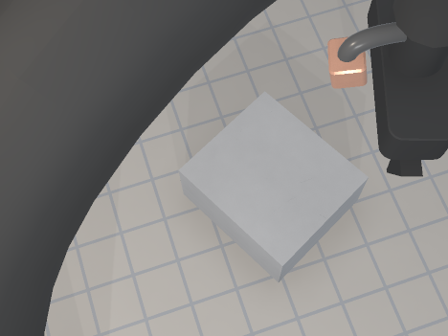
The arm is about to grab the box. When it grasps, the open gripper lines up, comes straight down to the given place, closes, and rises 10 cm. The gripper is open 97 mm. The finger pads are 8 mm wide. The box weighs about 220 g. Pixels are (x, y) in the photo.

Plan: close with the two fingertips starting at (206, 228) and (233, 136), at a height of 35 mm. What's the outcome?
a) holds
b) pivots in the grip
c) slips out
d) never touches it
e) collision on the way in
e
